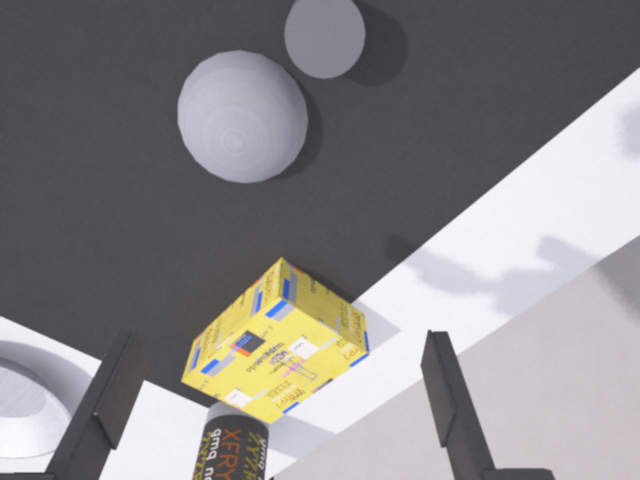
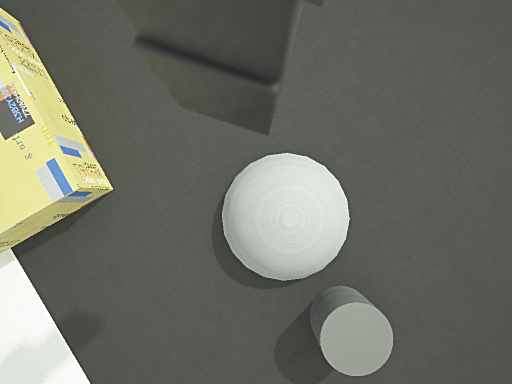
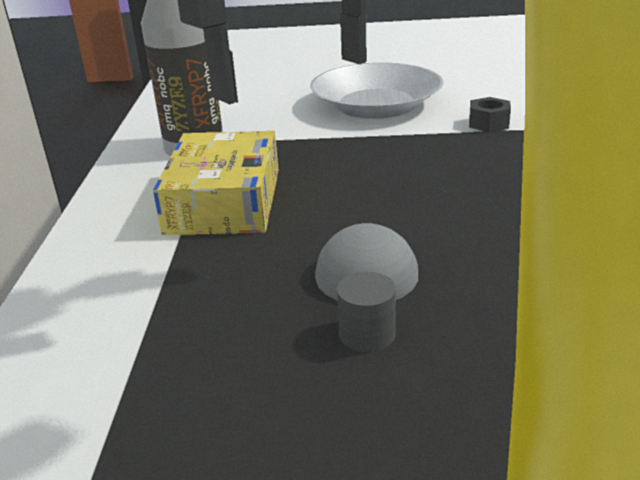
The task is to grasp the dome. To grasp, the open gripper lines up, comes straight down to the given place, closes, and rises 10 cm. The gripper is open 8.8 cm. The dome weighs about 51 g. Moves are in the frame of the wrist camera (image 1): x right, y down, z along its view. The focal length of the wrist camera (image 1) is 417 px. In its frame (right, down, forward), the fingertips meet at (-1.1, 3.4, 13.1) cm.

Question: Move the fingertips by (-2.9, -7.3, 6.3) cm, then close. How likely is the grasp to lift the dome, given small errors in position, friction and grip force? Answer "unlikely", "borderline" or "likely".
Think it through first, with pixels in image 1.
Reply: Open fingertips: (138, 157) and (327, 157)
Their height above the table: 4.2 cm
Way in: clear.
Between the pads: nothing. They close 0.7 cm short of it.
Answer: unlikely
